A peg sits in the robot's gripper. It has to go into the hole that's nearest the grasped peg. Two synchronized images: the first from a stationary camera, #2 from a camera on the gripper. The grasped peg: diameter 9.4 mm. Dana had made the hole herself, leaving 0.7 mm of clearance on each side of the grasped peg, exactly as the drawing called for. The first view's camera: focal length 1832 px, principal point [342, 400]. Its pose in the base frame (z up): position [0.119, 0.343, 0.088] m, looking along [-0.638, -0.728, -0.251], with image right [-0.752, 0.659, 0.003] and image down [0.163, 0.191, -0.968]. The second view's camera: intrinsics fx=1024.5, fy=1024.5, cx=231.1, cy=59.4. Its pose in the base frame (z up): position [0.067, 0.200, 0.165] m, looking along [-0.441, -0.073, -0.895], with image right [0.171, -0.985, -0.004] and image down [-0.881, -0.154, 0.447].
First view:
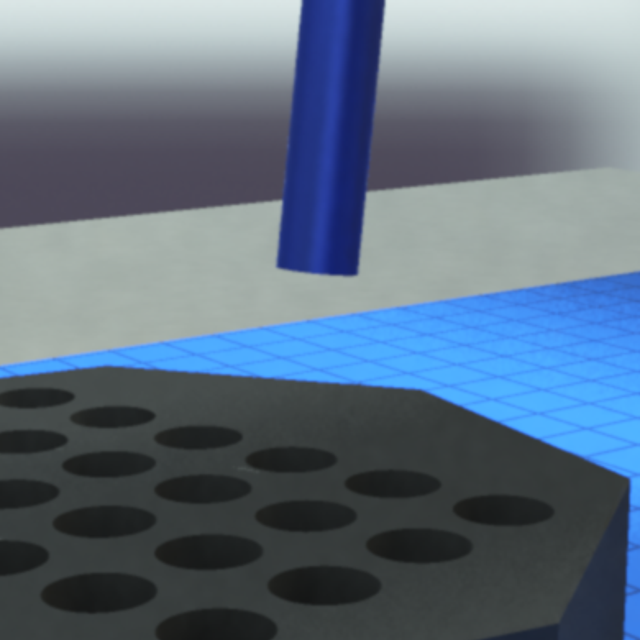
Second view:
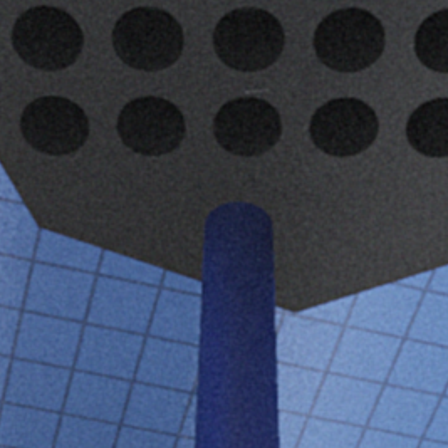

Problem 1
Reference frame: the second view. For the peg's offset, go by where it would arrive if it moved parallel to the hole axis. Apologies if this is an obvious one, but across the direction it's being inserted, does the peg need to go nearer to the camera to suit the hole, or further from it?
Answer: nearer
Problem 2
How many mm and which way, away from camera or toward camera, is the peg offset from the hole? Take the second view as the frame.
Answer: 3 mm away from the camera.
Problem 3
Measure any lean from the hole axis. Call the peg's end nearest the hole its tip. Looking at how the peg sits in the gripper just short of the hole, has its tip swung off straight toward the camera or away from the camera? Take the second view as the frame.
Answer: Its tip has swung 8° toward the camera.
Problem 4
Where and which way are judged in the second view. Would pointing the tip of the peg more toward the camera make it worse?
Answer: Yes
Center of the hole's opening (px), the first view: [291, 459]
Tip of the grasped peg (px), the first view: [317, 271]
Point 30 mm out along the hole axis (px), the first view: [290, 204]
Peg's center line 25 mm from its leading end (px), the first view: [338, 50]
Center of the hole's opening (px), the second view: [247, 127]
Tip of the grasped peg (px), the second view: [238, 227]
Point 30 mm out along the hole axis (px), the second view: [250, 244]
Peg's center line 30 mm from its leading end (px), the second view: [237, 414]
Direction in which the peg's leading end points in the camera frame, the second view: [0.01, -0.57, 0.82]
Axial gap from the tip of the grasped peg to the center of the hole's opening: 22 mm
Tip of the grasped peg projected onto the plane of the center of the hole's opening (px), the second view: [238, 143]
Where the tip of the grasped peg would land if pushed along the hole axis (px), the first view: [317, 456]
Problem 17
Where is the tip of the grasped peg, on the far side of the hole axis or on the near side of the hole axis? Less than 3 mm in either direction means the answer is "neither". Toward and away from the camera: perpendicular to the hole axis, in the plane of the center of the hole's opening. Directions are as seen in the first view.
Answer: neither
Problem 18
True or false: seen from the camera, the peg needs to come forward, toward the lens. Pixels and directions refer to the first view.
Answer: True
